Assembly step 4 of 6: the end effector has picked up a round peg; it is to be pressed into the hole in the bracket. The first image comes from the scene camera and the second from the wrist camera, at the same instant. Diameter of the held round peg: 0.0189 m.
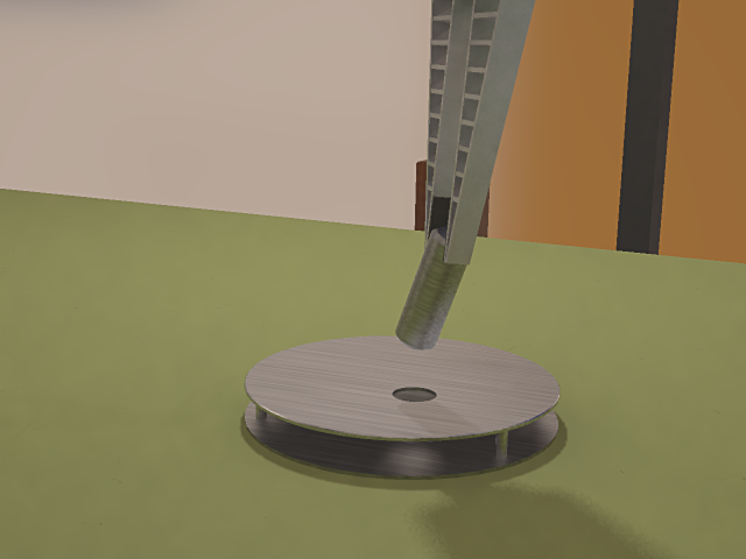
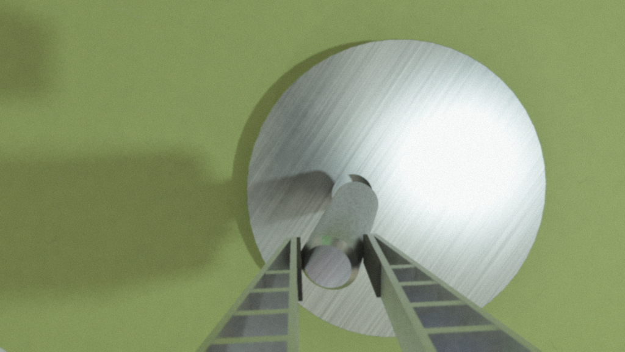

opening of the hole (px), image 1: [414, 394]
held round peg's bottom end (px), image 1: [414, 340]
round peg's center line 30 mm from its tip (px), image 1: [436, 282]
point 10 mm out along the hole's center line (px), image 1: [415, 372]
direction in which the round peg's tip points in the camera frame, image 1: [-0.29, 0.85, 0.44]
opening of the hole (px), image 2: [352, 194]
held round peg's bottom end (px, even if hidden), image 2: [356, 201]
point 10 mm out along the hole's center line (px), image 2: [355, 198]
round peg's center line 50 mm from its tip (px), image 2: [329, 261]
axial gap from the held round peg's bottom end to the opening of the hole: 25 mm
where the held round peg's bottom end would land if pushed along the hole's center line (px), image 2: [349, 192]
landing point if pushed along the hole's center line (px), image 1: [412, 395]
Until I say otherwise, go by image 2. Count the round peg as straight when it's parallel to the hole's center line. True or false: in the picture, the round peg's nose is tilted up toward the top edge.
True
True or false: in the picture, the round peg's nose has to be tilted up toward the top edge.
False
